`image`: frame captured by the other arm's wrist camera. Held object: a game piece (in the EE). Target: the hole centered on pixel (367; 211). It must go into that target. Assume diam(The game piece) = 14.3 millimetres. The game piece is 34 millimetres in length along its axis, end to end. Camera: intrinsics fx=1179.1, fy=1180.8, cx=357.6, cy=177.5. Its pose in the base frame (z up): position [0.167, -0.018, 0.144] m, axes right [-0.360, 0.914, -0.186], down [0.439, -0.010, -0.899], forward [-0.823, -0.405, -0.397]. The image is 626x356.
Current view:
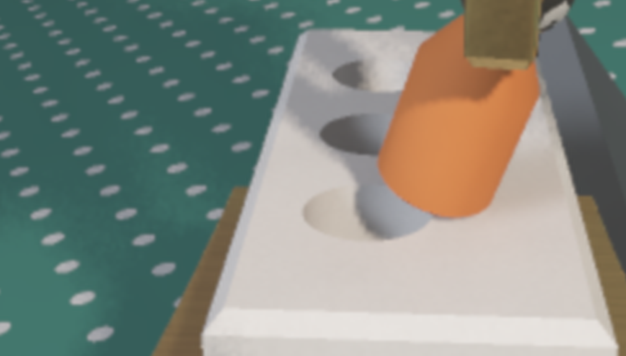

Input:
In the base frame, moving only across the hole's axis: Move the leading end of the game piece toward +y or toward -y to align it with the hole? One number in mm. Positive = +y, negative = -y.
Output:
-5.9
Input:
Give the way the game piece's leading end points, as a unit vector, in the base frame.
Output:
[-0.06, -0.50, -0.87]
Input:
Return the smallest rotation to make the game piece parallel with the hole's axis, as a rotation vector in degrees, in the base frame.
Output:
[19, -7, 2]
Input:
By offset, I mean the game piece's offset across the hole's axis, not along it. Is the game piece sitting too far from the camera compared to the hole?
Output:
Yes
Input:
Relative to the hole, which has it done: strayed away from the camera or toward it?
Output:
away
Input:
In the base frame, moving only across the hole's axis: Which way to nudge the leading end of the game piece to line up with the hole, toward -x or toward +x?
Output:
+x
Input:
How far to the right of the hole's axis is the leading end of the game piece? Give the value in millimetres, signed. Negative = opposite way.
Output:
+7.7
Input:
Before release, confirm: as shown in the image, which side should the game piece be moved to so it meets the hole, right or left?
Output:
Left
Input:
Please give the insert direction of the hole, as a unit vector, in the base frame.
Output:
[0.06, -0.18, -0.98]
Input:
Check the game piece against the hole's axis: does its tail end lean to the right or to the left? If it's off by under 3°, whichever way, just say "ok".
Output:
Right
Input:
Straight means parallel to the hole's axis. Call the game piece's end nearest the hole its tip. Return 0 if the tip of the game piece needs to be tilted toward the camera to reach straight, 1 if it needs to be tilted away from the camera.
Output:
0
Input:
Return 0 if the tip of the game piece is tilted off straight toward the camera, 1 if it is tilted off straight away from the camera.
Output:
1
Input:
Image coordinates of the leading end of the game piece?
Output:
(434, 179)
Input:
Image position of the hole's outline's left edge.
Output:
(302, 210)
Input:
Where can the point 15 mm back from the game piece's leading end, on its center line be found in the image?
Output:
(477, 75)
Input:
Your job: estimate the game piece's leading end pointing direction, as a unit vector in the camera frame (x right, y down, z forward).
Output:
[-0.27, 0.76, 0.59]
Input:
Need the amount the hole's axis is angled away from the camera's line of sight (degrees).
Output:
64°
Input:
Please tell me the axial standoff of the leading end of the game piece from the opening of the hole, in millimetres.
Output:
2.5 mm
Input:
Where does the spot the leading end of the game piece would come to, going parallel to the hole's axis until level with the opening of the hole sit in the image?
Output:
(434, 198)
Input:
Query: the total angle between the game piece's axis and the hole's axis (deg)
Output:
21°
